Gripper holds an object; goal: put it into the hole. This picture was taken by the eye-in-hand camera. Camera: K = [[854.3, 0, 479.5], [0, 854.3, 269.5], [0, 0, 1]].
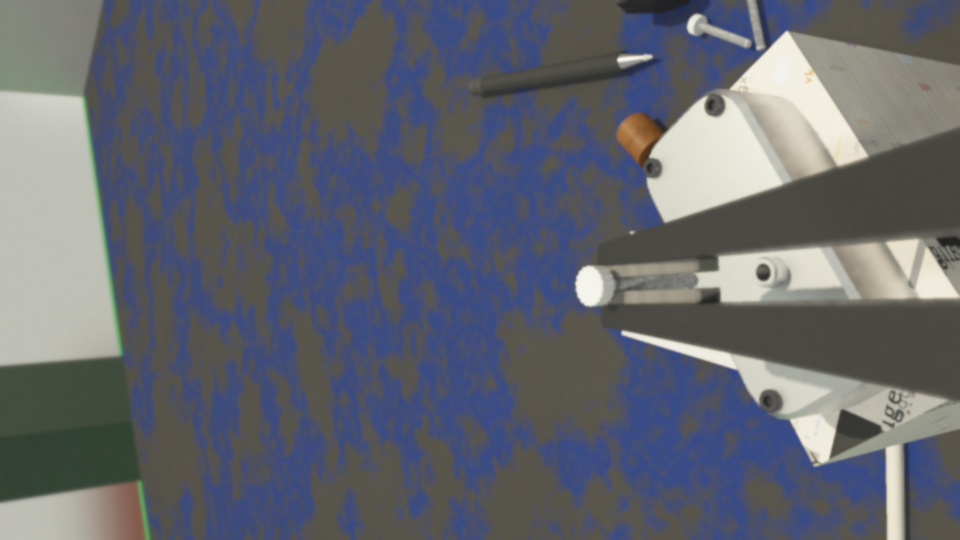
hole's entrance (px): [763, 272]
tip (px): [693, 280]
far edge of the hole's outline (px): [755, 272]
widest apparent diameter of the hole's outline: 19 px
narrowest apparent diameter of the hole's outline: 15 px
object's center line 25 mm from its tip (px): [598, 285]
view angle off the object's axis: 42 degrees
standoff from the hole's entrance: 13.1 mm
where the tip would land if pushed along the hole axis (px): [737, 278]

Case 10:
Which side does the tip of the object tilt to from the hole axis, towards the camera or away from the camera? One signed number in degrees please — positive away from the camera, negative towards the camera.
0

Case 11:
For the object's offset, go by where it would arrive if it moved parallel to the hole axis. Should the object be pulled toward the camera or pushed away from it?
pulled

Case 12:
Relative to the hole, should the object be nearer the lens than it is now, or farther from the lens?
Nearer

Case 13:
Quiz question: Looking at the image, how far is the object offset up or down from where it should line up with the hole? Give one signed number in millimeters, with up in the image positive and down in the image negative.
-0.9 mm

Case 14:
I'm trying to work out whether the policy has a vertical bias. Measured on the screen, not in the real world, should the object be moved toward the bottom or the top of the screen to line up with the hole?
Top
